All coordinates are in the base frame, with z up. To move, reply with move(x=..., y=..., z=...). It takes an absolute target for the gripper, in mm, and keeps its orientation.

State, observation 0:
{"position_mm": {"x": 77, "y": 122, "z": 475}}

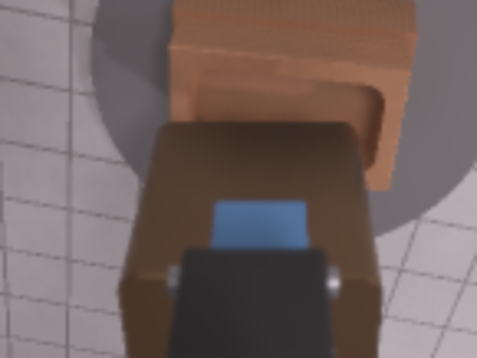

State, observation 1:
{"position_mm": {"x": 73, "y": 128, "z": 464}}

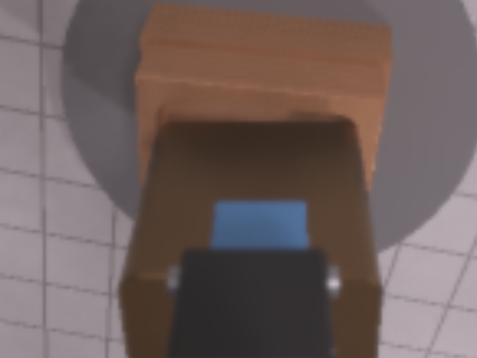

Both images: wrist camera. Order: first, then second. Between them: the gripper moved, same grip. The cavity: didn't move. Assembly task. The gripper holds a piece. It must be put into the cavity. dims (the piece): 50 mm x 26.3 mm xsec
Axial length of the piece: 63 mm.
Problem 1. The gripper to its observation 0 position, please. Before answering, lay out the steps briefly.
Now at {"x": 73, "y": 128, "z": 464}
Move by {"x": 4, "y": -6, "z": 11}
x: 73 + 4 = 77
y: 128 - 6 = 122
z: 464 + 11 = 475
Answer: move(x=77, y=122, z=475)
